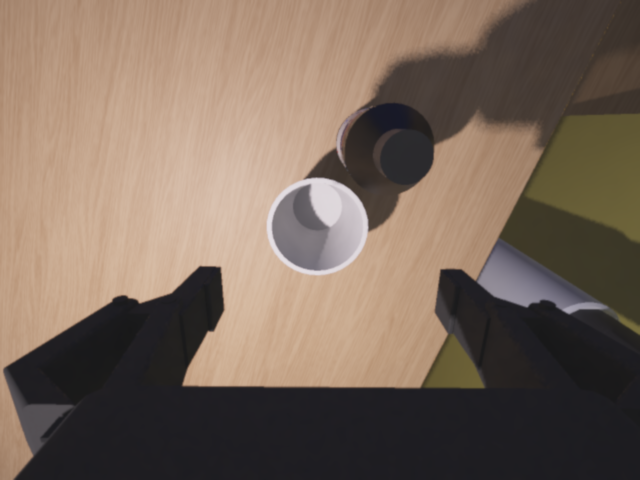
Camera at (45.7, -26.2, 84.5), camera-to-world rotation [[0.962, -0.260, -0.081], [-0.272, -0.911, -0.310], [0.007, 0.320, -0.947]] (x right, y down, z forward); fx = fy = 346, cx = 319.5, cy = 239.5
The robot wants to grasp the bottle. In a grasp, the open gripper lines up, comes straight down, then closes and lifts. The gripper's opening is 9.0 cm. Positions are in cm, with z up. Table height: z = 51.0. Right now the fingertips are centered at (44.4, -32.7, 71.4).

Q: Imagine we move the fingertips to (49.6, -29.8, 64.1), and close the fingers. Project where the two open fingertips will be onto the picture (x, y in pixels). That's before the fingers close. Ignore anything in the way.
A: (321, 166) and (475, 168)

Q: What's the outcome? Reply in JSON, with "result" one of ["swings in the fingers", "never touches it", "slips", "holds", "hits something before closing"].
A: {"result": "holds"}

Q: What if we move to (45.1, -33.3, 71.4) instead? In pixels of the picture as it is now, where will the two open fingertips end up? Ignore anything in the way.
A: (242, 297) and (454, 299)

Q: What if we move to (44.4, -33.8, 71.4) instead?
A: (232, 311) and (441, 313)

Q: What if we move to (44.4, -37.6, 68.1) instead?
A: (270, 337) and (432, 339)

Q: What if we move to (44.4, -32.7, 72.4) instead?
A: (216, 300) and (445, 302)
